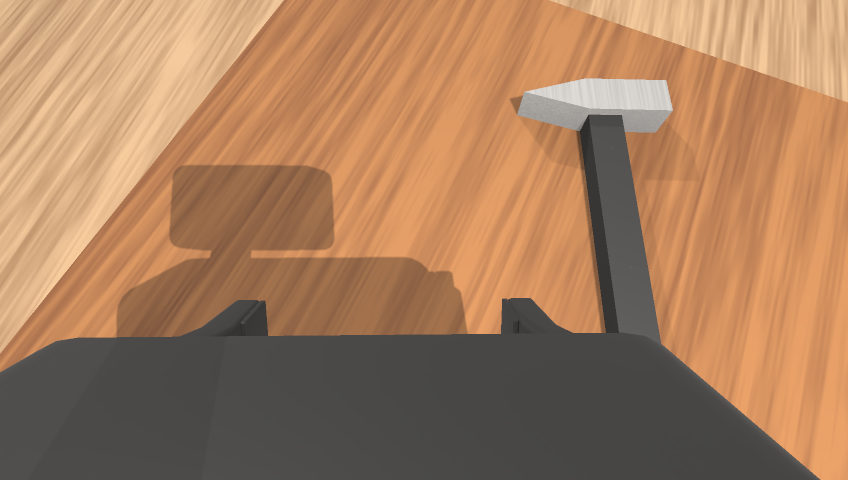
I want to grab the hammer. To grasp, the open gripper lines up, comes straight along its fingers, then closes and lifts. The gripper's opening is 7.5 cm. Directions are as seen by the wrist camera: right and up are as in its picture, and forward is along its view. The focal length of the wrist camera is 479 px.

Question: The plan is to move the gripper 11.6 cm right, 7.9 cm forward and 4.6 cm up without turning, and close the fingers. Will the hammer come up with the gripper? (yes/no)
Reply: no
